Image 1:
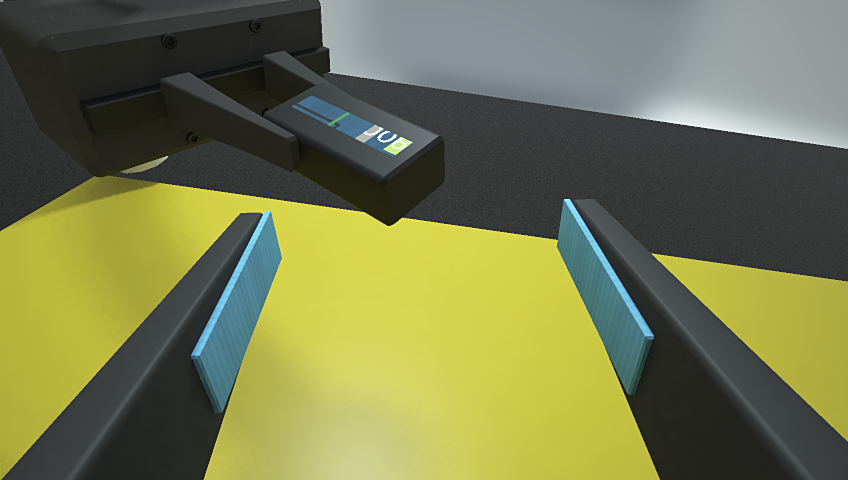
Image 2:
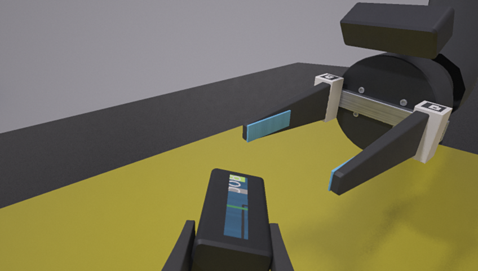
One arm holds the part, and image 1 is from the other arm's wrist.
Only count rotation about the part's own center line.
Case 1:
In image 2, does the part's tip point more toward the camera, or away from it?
Away
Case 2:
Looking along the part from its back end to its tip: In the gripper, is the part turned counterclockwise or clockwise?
Clockwise
